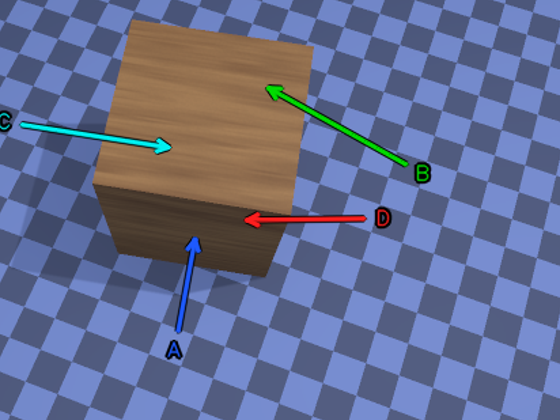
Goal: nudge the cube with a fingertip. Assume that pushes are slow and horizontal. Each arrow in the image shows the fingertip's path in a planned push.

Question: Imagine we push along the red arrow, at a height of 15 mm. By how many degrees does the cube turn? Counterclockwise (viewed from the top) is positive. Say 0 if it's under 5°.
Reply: -32
